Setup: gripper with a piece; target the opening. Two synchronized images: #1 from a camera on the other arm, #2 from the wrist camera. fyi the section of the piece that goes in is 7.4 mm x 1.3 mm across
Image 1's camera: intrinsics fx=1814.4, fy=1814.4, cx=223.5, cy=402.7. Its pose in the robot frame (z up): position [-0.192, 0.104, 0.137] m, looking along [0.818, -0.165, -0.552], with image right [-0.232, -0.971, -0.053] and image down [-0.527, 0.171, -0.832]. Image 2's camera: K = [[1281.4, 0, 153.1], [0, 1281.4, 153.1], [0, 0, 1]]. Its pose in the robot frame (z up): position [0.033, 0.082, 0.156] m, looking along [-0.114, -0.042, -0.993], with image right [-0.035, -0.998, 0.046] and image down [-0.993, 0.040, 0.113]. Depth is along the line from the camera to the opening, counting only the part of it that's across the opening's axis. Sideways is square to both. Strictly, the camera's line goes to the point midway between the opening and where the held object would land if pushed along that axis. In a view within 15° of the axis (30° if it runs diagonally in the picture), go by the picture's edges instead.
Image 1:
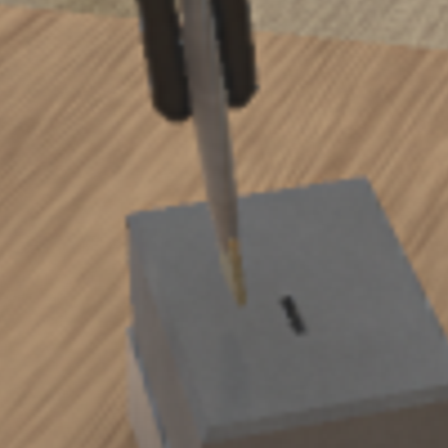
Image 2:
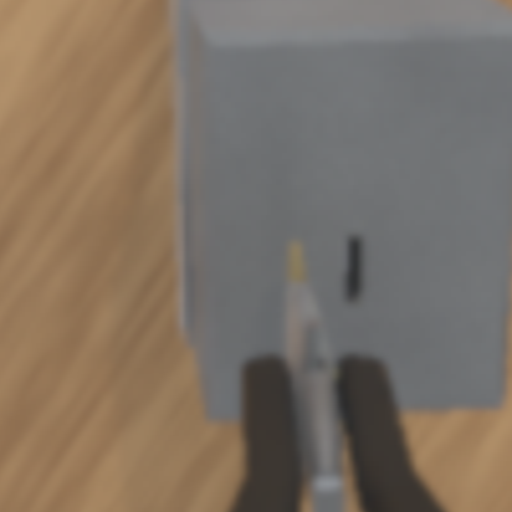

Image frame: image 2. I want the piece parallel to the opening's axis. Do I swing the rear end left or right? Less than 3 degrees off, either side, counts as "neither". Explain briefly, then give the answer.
Leading end at (294, 273)
30 mm back along its center line: (314, 407)
If it were straight, that would be at (350, 409)
The difference has a component of 31.6 px left
At about 11.83 px/mm, that's 31.6 / 11.83 = 2.7 mm
Its rear end leans asin(2.7 / 30) = 5° that way, so its leading end points right
Answer: Right
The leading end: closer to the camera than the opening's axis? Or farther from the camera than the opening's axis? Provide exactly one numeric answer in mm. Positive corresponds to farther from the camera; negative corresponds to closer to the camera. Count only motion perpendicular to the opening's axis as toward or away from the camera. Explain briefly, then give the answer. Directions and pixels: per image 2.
Image 2: leading end at (294, 273), opening at (354, 270)
Image 1: leading end at (234, 289), opening at (292, 313)
Let g be the gap along the axis, d the offset away from image 2's camera, and s the offset to the right in image 2
s ≈ -5.9 mm
In image 2 it looks -2.6 mm out along the axis: 0.43 g + 0.9 d + 0.04 s = -2.6
In image 1 it looks 3.0 mm out along the axis: 0.75 g - 0.5 d + 0.42 s = 3.0
Solving: g = 4.2 mm, d = -4.6 mm
Answer: -4.6
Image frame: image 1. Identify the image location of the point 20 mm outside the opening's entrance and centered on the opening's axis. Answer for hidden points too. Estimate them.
(295, 189)
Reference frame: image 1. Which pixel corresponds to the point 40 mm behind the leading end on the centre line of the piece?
(196, 21)
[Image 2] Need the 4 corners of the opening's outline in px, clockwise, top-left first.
(348, 238), (361, 237), (360, 301), (346, 302)
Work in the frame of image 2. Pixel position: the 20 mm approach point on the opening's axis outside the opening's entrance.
(395, 350)
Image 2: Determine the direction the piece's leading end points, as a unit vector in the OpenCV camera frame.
[0.05, -0.29, 0.96]
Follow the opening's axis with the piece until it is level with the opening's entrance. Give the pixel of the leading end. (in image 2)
(288, 258)
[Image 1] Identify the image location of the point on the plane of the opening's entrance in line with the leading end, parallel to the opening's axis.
(234, 314)
